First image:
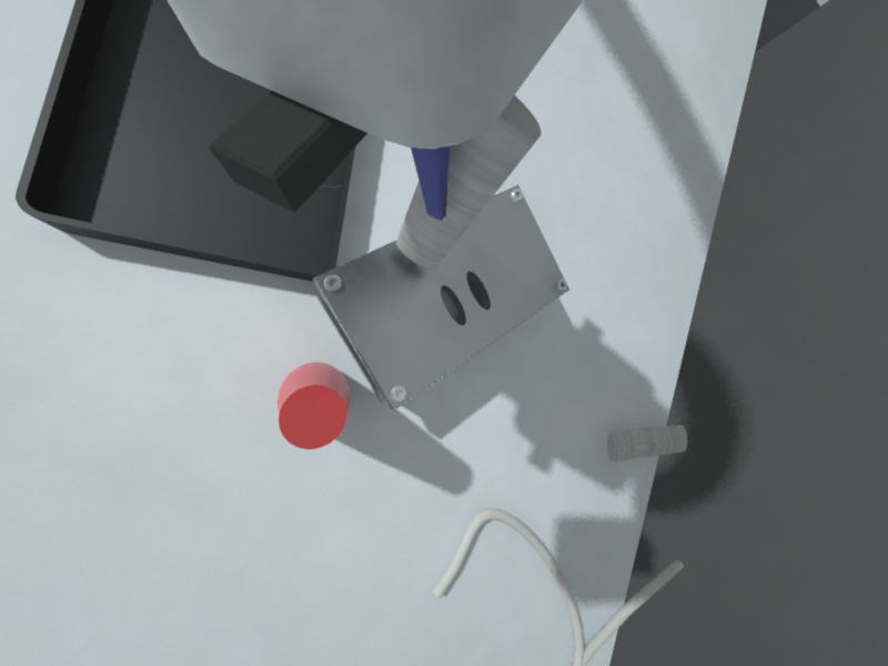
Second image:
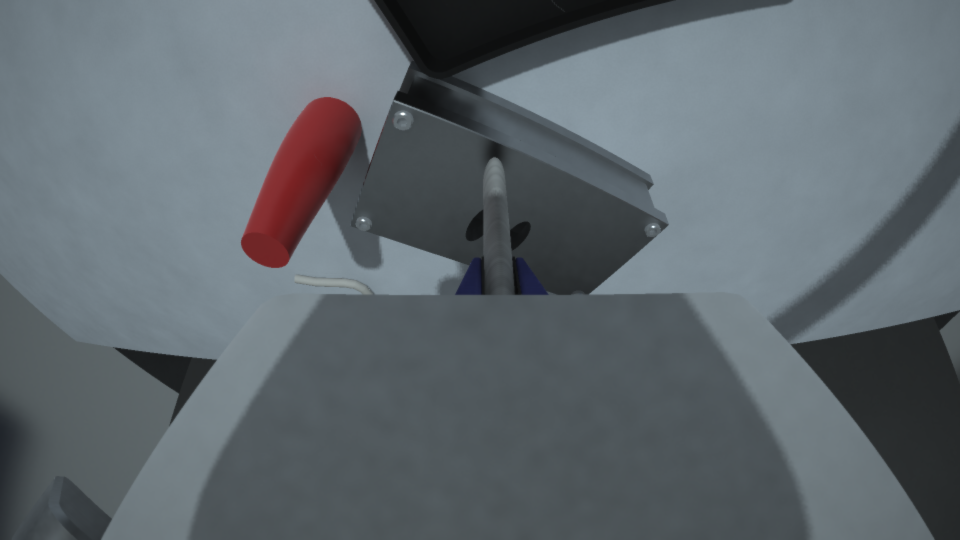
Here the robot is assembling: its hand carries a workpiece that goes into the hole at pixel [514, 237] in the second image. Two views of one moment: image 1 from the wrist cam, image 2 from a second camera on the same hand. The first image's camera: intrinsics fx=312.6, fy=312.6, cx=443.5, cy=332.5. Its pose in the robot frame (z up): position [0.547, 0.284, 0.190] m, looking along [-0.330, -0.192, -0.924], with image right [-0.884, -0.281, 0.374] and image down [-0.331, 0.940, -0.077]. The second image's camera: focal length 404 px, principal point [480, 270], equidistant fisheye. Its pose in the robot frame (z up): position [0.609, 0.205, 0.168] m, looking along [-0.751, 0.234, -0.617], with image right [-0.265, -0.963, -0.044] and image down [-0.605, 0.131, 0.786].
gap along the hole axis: 7.5 mm
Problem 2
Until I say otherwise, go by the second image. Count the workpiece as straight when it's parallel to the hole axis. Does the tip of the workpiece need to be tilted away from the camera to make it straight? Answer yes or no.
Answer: no
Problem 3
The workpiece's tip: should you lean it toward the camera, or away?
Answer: toward
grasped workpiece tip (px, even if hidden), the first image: [416, 255]
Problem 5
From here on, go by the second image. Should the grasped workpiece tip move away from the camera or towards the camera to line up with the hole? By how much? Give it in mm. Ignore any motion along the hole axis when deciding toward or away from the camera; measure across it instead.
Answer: away, 36.0 mm
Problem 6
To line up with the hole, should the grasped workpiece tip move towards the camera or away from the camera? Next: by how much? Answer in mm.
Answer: away, 36.0 mm
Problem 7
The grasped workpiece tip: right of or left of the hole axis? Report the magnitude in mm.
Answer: left, 7.9 mm
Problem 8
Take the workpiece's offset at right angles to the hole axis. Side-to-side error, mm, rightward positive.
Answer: -7.9 mm
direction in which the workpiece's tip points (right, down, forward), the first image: [-0.31, 0.17, 0.93]
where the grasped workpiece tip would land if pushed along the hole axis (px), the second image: [494, 169]
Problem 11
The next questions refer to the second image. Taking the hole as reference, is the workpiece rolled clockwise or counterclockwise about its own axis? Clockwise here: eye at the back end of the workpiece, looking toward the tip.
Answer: counterclockwise
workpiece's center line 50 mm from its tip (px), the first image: [455, 185]
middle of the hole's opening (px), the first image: [478, 290]
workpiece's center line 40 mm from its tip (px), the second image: [497, 265]
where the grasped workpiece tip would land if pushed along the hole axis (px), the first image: [411, 260]
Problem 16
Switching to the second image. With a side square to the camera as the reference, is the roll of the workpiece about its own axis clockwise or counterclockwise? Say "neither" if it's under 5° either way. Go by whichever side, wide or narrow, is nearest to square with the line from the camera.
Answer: neither
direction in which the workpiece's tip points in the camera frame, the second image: [0.00, -0.72, 0.70]
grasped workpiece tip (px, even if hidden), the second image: [494, 182]
